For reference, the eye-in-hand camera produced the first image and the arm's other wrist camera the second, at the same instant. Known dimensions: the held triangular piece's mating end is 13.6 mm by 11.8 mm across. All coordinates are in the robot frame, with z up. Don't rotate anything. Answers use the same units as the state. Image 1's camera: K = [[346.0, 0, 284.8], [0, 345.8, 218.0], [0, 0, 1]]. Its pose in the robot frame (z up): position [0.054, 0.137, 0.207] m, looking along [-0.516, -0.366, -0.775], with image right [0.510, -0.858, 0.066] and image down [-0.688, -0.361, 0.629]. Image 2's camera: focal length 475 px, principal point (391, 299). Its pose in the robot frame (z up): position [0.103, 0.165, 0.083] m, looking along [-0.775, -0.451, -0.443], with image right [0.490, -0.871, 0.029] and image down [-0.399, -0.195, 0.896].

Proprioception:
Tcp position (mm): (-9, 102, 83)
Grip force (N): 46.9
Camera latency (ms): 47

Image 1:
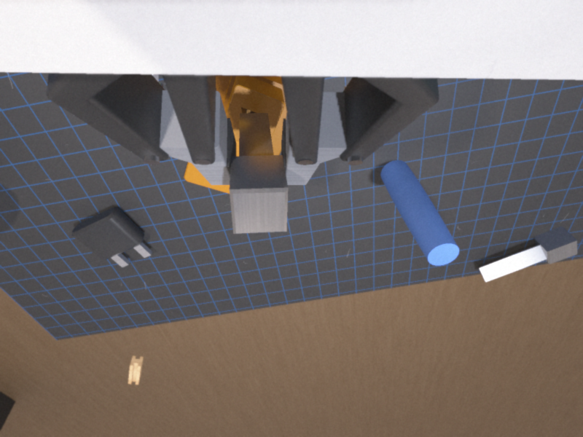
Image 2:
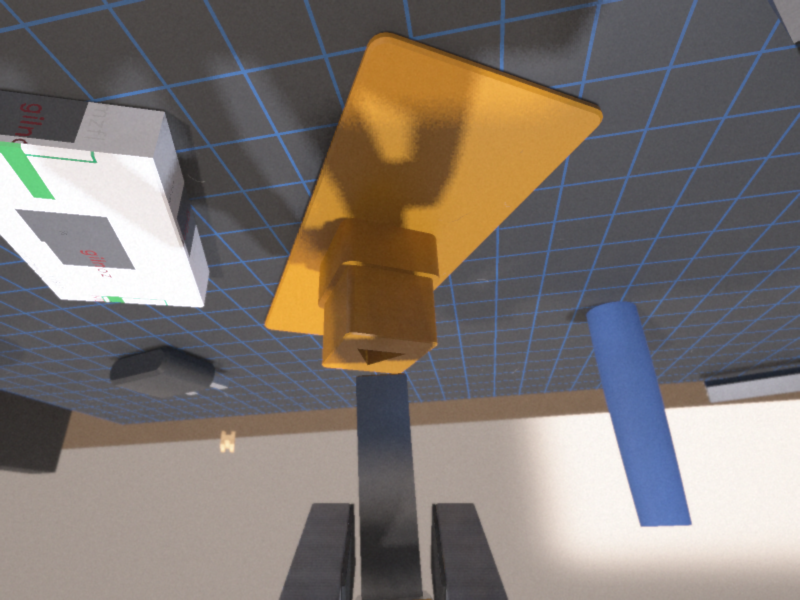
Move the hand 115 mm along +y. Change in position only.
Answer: (0, 115, 0)
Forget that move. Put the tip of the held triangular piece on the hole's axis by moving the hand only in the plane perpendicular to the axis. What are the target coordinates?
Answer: (-12, 102, 83)
